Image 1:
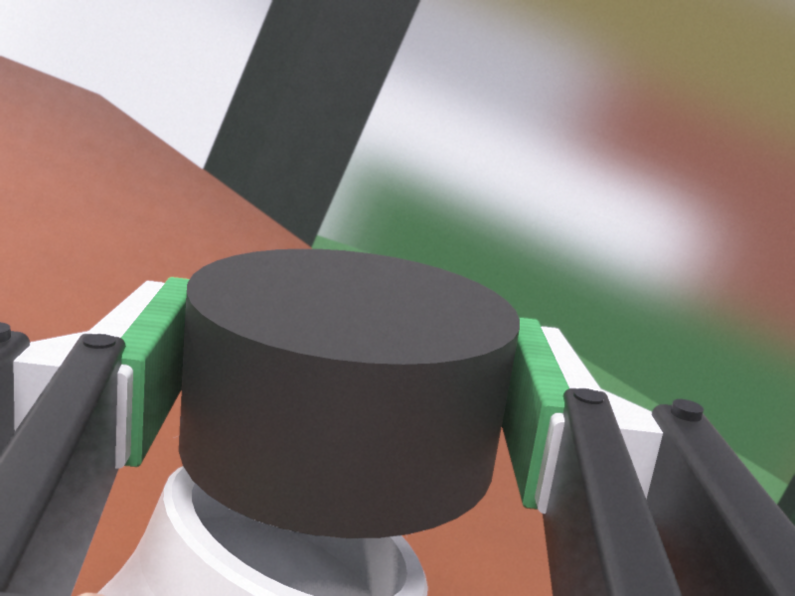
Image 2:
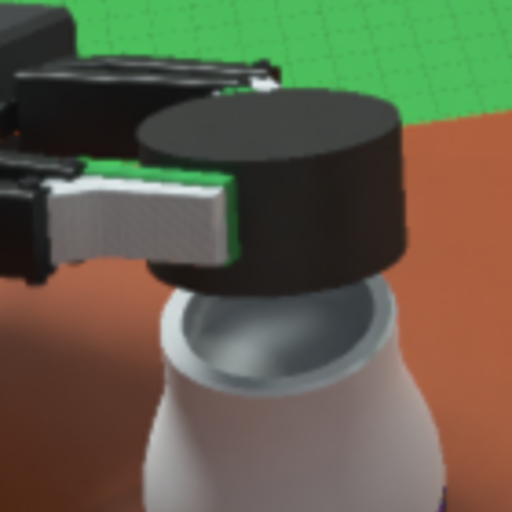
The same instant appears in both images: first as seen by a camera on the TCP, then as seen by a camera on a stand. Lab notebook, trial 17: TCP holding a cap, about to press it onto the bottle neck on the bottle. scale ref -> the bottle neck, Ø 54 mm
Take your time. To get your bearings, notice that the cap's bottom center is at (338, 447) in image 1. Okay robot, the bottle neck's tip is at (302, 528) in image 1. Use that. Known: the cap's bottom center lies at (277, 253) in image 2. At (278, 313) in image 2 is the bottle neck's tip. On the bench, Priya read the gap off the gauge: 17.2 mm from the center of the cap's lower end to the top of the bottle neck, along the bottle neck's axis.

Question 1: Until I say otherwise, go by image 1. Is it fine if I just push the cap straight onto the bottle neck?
Not yet. Swing the cap's top 16.2° to the right and 10.3° further from the camera, pivoting on its bottom. Move the cap 1 mm nearer to the camera. Then push it straight on.
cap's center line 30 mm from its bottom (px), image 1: (355, 298)
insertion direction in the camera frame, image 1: [-0.41, 0.90, 0.16]
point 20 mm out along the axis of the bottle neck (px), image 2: (271, 242)
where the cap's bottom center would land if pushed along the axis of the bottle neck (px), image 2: (283, 314)
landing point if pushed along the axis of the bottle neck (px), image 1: (302, 525)
